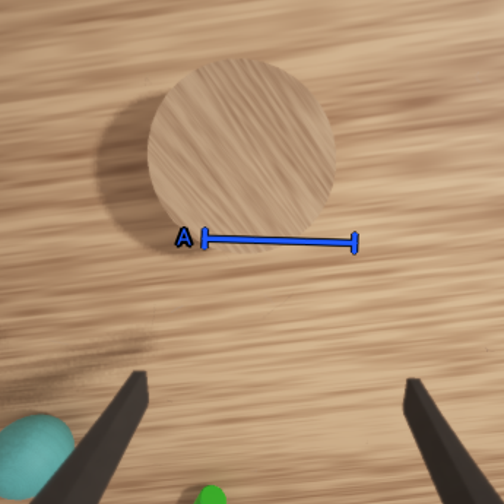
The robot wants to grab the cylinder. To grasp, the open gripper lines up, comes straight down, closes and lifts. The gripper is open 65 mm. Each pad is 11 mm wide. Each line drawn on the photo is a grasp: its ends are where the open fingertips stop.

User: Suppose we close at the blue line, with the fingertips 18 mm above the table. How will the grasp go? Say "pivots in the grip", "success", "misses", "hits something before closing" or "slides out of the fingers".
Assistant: hits something before closing
